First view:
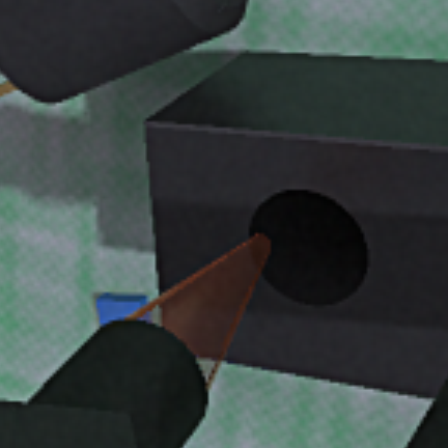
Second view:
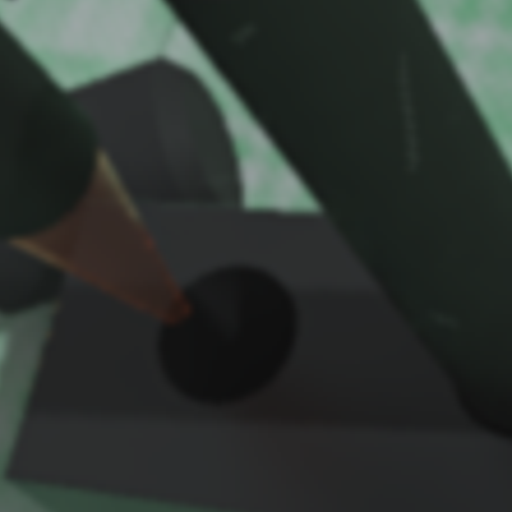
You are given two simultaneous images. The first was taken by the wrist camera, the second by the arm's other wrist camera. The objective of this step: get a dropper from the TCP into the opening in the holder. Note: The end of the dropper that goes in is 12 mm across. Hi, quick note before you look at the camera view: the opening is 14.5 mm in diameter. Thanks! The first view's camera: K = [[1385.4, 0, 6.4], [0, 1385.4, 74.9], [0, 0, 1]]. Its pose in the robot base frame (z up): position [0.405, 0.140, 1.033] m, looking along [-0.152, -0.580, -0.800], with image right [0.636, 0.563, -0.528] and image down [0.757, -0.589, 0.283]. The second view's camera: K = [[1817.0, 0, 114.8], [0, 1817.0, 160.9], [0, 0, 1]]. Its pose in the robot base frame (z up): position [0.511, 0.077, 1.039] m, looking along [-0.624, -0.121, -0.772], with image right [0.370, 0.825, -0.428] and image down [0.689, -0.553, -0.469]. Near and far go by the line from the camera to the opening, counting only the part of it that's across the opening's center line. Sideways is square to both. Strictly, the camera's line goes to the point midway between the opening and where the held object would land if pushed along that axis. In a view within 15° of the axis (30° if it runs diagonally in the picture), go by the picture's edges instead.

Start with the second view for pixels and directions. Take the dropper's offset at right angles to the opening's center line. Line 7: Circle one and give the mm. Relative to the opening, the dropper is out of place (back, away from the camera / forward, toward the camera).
Back, away from the camera, 4 mm

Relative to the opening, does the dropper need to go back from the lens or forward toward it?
Forward toward the lens, 4 mm.

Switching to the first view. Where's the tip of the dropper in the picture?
x=261, y=244

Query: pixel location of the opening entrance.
x=307, y=248

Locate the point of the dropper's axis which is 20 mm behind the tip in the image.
x=193, y=323

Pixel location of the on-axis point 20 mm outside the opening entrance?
x=238, y=322

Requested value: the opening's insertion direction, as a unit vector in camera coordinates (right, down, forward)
[0.53, -0.28, 0.80]

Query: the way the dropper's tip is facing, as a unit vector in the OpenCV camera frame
[0.50, -0.31, 0.81]

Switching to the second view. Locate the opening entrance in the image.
x=226, y=333

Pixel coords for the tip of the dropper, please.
x=176, y=312

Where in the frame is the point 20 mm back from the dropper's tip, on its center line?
x=88, y=226

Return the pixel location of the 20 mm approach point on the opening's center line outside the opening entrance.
x=139, y=242

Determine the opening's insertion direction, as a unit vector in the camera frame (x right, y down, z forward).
[0.43, 0.47, 0.77]

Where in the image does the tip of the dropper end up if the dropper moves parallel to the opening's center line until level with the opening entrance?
x=186, y=321

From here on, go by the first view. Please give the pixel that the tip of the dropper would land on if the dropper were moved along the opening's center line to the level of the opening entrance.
x=269, y=236
